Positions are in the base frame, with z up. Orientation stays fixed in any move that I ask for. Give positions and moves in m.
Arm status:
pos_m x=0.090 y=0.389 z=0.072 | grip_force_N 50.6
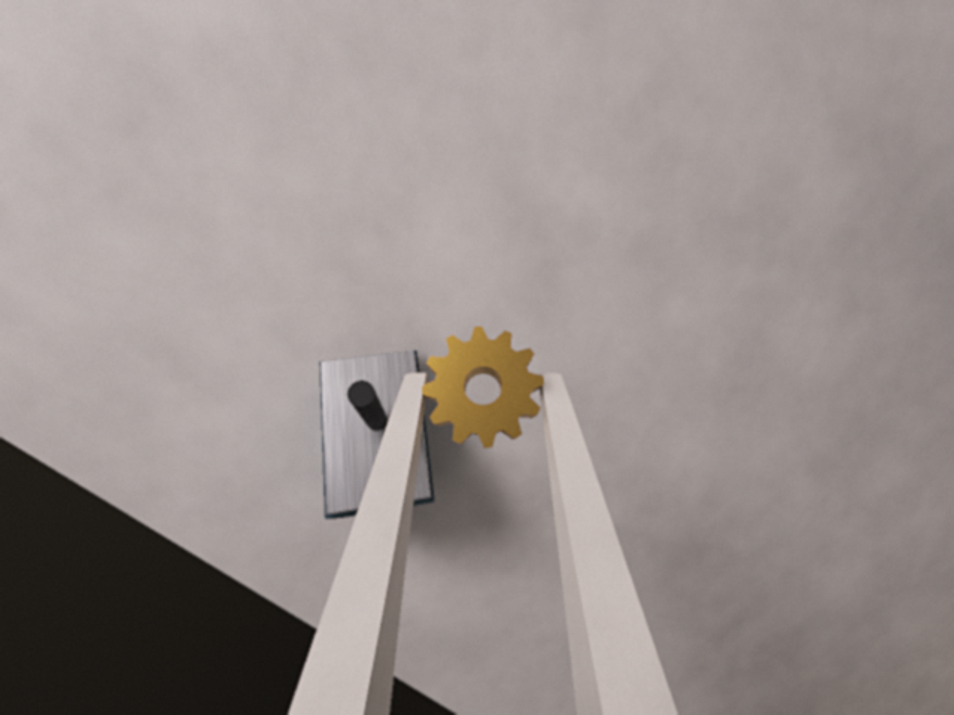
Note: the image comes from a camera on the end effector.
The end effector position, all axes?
x=0.090 y=0.389 z=0.072
